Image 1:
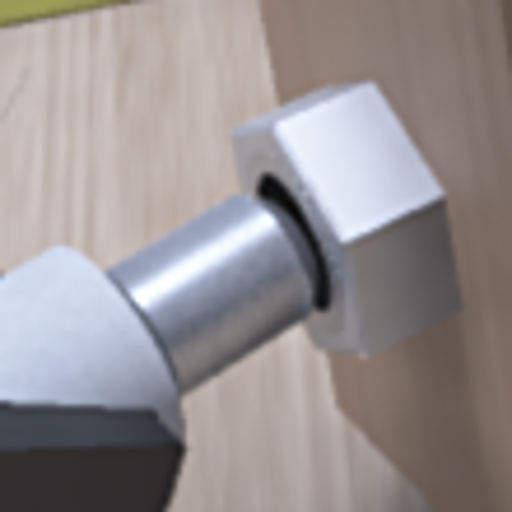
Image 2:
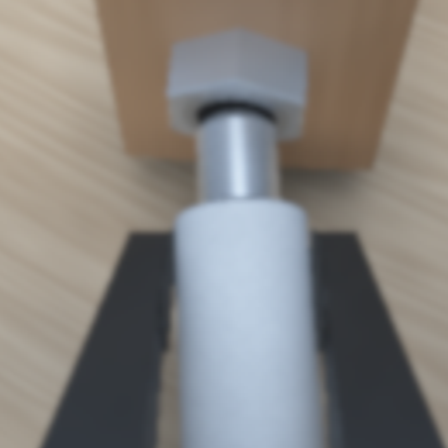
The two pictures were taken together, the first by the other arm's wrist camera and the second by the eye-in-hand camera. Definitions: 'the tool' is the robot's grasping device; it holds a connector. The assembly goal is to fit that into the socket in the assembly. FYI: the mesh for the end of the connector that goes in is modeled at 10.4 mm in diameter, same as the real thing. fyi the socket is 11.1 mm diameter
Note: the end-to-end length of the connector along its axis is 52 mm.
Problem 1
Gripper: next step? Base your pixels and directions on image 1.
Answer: Tilt the connector's back end 6 deg toward the top of the picture and 4 deg to the far side, pivoting on its tip. Then push it straight in.
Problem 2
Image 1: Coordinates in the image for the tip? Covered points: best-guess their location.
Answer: [287, 246]
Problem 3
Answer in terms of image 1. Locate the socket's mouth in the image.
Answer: [294, 242]
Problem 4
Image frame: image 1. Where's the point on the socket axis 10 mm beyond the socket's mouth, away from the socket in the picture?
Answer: [164, 303]
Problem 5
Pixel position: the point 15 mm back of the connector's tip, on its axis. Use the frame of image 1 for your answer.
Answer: [102, 359]
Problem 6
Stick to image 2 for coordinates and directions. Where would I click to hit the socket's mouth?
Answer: [235, 118]
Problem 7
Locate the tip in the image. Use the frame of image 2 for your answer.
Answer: [235, 122]
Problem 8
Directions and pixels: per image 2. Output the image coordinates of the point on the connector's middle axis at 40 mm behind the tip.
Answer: [251, 422]
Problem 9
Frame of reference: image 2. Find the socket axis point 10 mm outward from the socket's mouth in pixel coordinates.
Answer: [230, 186]
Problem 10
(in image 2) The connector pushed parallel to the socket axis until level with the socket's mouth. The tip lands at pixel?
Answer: [235, 118]
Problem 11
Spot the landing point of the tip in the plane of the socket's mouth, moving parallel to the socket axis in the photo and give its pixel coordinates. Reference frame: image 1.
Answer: [294, 242]
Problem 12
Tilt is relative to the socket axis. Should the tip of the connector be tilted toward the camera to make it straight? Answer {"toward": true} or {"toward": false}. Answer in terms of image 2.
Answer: {"toward": false}
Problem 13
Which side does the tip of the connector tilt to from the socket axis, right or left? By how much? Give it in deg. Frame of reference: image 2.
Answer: Left, 7 deg
